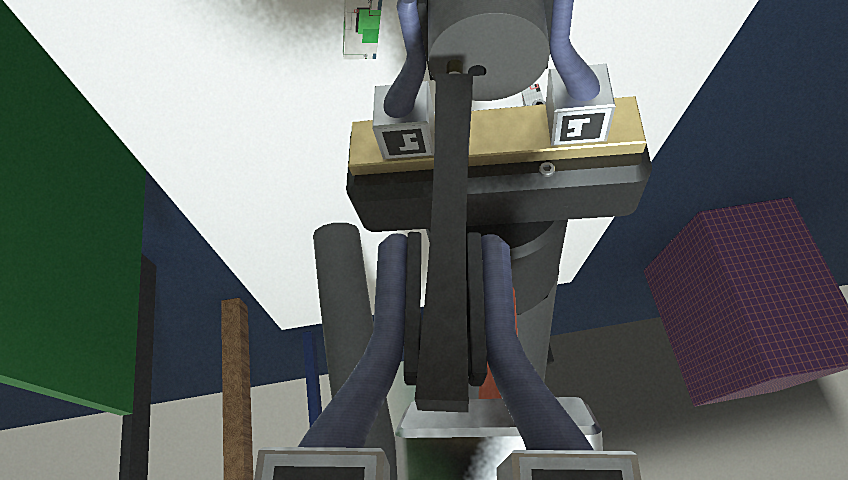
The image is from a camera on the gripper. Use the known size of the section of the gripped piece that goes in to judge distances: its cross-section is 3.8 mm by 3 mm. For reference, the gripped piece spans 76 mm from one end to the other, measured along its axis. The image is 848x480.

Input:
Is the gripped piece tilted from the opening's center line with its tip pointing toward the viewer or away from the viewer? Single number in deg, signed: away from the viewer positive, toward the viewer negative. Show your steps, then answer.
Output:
Tip at (455, 65)
50 mm back along its center line: (447, 259)
If it were straight, that would be at (461, 271)
The difference has a component of 11.3 px toward the viewer
At about 2.14 px/mm, that's 11.3 / 2.14 = 5.3 mm
Its rear end leans asin(5.3 / 50) = 6° that way, so its tip points away from the viewer
=> 6
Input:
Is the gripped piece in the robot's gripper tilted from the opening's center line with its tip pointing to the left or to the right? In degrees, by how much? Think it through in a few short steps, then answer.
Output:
Tip at (455, 65)
50 mm back along its center line: (447, 259)
If it were straight, that would be at (461, 271)
The difference has a component of 12.2 px to the left
At about 5.51 px/mm, that's 12.2 / 5.51 = 2.2 mm
Its rear end leans asin(2.2 / 50) = 3° that way, so its tip points to the right
=> right, 3 degrees
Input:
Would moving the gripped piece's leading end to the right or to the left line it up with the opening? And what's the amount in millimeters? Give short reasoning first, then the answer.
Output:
Tip at (455, 65), opening at (477, 71)
Gap along the axis ≈ 2.2 mm
Pushed straight in, it lands at (454, 58)
Its miss has a component of 21.8 px to the left
Scale that way ≈ 4.36 px/mm
Offset = 21.8 / 4.36 = 5.0 mm
=> right, 5.0 mm
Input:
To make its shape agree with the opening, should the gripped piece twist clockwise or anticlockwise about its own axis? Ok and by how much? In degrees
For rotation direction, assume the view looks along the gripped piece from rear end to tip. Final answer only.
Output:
clockwise, 1 degree
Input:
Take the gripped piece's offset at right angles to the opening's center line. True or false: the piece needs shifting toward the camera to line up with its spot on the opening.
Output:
False
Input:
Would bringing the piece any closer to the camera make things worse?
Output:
Yes
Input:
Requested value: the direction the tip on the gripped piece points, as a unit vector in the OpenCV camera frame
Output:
[0.06, -0.85, 0.52]
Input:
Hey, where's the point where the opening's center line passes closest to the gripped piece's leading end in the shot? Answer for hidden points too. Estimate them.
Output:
(477, 78)
